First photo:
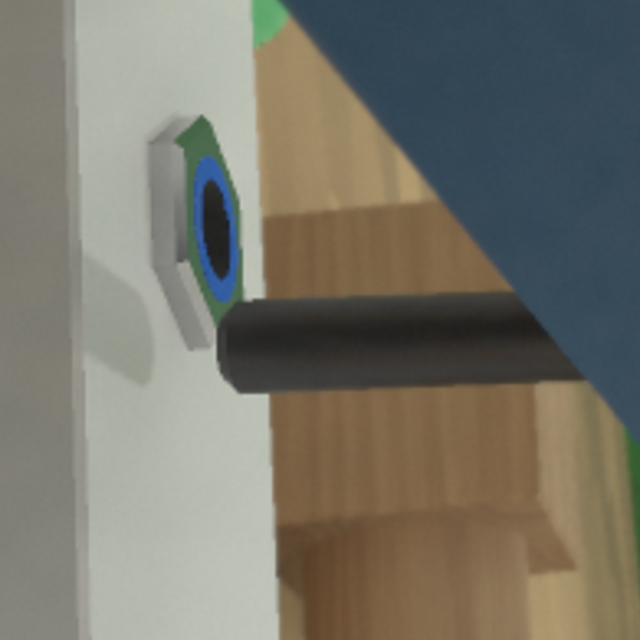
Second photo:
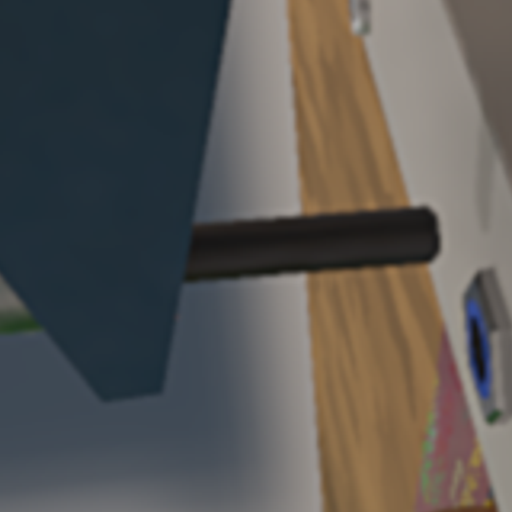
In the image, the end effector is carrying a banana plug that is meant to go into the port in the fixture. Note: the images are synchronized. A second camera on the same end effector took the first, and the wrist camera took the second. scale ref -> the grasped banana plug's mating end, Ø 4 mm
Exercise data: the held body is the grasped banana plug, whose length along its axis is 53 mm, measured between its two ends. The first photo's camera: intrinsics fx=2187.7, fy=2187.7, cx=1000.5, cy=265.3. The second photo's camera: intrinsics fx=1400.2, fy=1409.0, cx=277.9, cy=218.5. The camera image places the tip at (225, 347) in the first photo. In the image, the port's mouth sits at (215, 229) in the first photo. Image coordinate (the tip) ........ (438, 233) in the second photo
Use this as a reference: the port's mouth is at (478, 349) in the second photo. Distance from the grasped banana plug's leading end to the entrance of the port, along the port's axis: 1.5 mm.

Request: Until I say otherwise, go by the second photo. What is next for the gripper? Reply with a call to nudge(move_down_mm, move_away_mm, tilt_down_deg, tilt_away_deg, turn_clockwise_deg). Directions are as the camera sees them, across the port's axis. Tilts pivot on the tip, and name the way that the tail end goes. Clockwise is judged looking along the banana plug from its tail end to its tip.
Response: nudge(7.9, -1.1, 3, -3, 0)

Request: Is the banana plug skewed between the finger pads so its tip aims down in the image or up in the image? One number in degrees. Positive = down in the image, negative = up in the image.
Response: 5
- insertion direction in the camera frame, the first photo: [-0.99, 0.10, -0.08]
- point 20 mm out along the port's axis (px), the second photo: (176, 387)
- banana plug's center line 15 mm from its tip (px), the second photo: (215, 251)
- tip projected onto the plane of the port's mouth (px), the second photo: (459, 231)
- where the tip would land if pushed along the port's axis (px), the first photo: (189, 351)

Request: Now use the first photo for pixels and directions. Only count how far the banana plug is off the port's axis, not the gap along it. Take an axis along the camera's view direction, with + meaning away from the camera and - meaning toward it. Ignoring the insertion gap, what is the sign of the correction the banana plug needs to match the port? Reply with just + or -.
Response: +

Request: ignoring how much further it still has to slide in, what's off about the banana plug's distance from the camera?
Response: it's too close

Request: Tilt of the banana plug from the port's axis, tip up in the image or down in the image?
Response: up

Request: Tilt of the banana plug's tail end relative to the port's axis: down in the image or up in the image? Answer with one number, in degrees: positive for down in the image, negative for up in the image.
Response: 4
